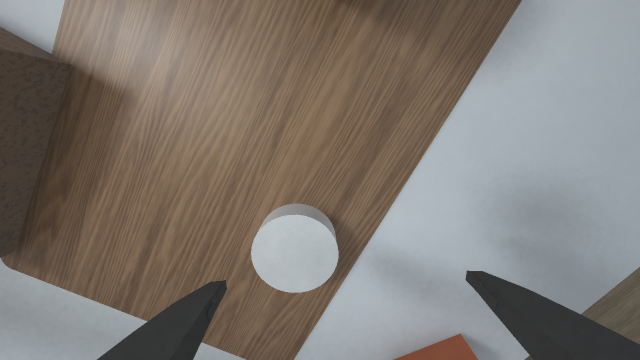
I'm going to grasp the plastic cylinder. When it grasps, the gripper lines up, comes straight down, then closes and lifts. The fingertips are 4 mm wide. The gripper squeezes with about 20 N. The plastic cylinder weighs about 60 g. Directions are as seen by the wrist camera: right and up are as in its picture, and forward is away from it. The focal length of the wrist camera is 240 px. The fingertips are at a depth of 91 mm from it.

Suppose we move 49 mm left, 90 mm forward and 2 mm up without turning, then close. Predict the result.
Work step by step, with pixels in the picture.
Open fingertips: [208, 230] and [329, 225]
Their height above the table: 7 mm
Way in: a finger hits the plastic cylinder at [331, 237].
Answer: A finger hits the plastic cylinder on the way in.

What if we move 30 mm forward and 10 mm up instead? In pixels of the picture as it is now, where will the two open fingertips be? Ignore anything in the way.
[249, 238] and [430, 231]

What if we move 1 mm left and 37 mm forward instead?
[251, 254] and [421, 247]
